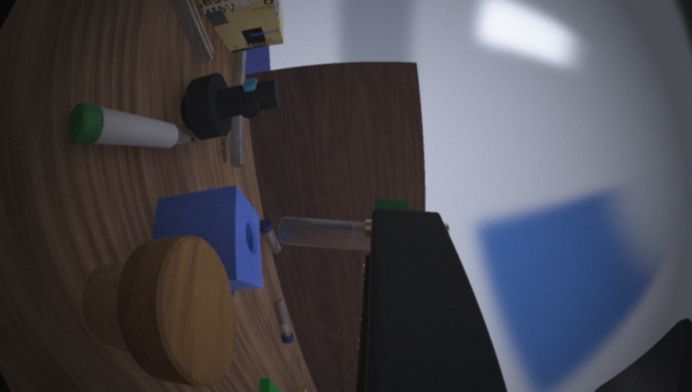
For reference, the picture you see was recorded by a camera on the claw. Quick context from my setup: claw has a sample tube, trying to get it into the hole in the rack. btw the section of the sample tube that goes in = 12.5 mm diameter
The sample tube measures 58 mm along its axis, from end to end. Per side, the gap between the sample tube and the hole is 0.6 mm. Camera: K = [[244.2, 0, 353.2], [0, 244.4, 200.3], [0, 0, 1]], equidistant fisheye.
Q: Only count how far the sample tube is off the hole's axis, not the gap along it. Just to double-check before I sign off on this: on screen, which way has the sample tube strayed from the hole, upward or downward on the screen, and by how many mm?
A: Upward, 1.4 mm
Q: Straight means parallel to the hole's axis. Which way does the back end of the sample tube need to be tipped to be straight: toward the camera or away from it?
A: The back end needs to be tipped away from the camera.
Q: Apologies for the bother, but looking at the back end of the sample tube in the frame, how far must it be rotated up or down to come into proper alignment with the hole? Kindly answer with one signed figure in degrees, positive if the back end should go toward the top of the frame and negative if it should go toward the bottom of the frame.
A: +11°
